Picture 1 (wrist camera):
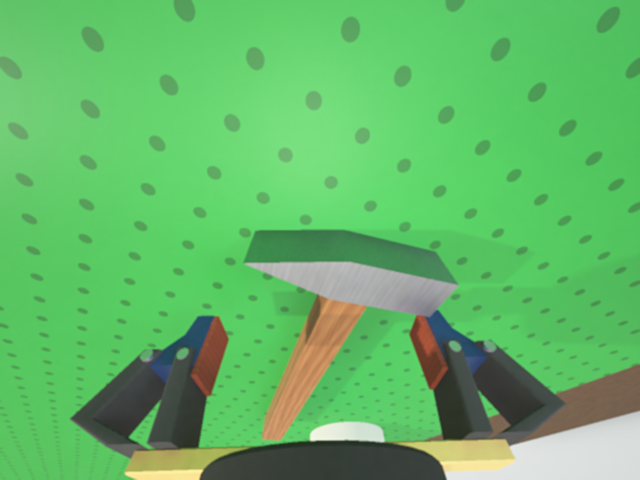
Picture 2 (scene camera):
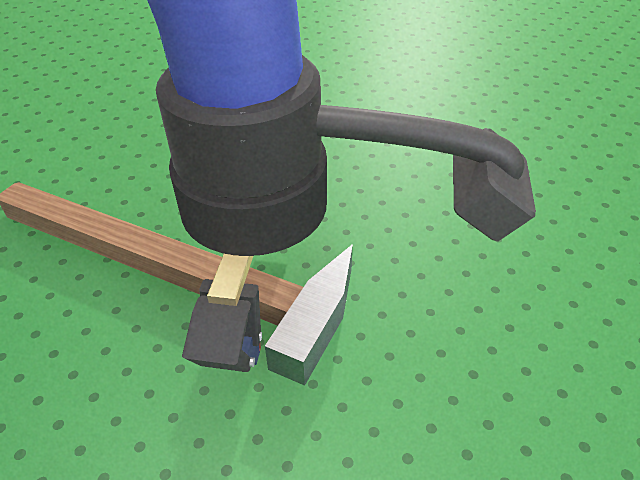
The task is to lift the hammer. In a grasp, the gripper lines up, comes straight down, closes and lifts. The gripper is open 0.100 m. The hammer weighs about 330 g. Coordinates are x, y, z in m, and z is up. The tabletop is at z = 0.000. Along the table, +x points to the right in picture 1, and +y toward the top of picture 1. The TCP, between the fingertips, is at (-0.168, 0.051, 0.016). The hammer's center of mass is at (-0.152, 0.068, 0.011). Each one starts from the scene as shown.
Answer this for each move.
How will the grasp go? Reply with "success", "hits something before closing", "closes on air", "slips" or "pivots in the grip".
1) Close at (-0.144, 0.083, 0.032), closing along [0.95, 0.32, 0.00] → closes on air
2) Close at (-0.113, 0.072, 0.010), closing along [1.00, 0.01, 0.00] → hits something before closing
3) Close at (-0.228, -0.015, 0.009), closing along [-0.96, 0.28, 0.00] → hits something before closing
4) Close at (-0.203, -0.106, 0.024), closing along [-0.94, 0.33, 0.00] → closes on air
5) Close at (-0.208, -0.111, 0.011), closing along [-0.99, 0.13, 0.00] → pivots in the grip
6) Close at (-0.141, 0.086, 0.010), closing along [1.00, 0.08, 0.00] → success
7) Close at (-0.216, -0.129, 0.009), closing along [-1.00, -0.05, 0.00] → pivots in the grip
